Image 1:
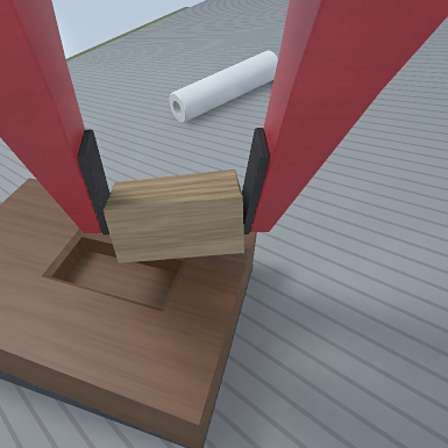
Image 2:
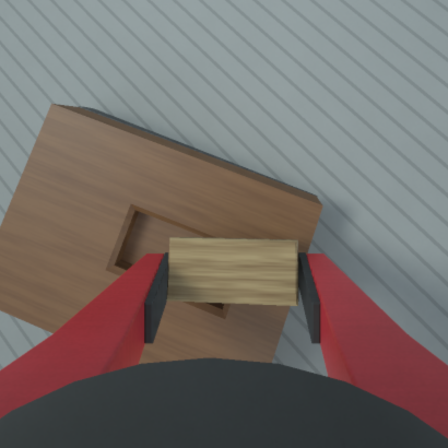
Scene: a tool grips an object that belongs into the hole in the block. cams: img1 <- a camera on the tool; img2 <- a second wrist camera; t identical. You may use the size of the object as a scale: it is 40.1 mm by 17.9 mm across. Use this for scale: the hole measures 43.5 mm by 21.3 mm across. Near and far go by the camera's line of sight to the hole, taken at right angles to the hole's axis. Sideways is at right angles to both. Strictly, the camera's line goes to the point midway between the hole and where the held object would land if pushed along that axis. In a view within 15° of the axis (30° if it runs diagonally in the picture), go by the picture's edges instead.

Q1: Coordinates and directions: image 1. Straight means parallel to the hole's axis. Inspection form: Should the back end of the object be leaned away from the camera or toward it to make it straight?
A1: The back end should be leaned 12° toward the camera.
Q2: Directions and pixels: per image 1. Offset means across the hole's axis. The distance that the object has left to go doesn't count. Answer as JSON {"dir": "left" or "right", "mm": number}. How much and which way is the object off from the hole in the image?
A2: {"dir": "right", "mm": 23.6}
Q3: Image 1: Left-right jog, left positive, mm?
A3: 23.6 mm
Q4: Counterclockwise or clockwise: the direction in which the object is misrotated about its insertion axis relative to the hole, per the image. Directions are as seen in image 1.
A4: counterclockwise
